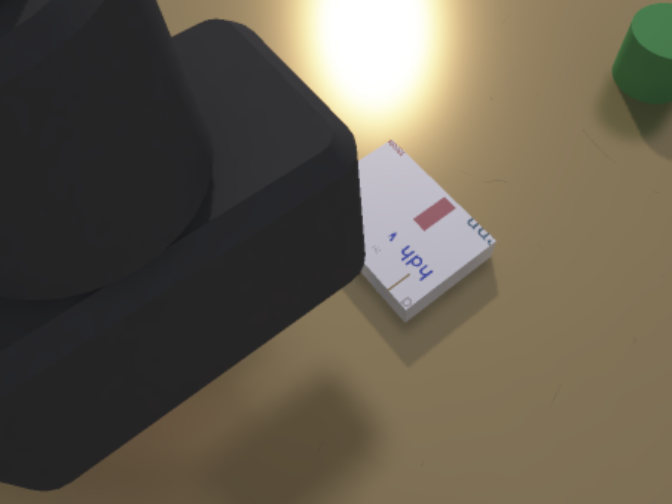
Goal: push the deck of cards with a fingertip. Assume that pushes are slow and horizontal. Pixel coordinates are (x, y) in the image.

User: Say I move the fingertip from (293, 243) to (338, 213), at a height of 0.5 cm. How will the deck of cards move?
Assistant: It slides, and turns clockwise by about 20° (seen from above).

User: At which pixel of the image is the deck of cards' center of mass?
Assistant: (398, 225)
